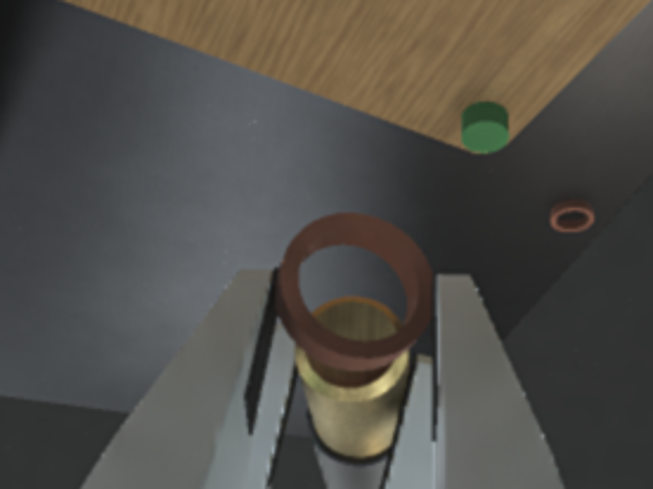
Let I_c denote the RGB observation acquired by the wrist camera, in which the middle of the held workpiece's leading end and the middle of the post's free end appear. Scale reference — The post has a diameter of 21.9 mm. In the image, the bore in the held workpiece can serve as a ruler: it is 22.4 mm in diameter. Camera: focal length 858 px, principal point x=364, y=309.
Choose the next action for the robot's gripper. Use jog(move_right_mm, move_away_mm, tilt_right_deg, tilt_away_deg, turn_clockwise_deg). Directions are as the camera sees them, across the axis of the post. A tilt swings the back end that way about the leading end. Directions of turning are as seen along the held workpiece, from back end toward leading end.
jog(-0.8, -7.0, -17, 3, 0)
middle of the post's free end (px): x=351, y=343
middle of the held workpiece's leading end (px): x=350, y=298
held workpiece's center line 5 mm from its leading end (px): x=357, y=287
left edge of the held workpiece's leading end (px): x=274, y=297
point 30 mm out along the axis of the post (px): x=342, y=273
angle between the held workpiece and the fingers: 64°
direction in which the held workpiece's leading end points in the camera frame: [-0.26, 0.39, 0.88]
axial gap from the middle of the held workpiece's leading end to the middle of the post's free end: 5.4 mm
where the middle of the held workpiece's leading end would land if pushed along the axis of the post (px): x=351, y=309
